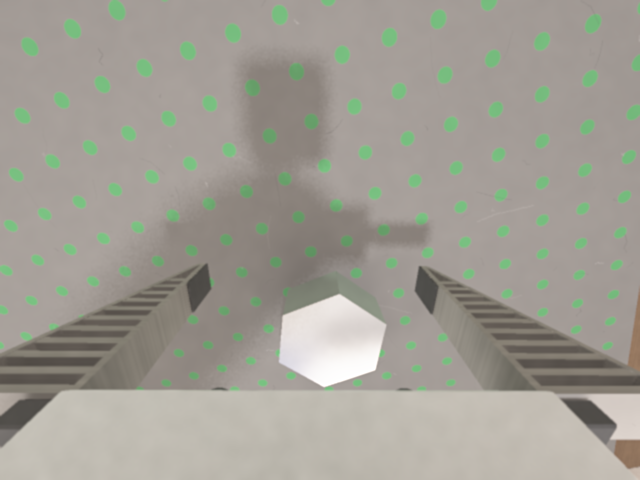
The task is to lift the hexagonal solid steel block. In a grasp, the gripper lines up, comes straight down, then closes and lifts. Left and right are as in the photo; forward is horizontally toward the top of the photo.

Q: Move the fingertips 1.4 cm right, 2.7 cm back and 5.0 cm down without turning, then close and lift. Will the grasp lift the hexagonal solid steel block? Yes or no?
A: No
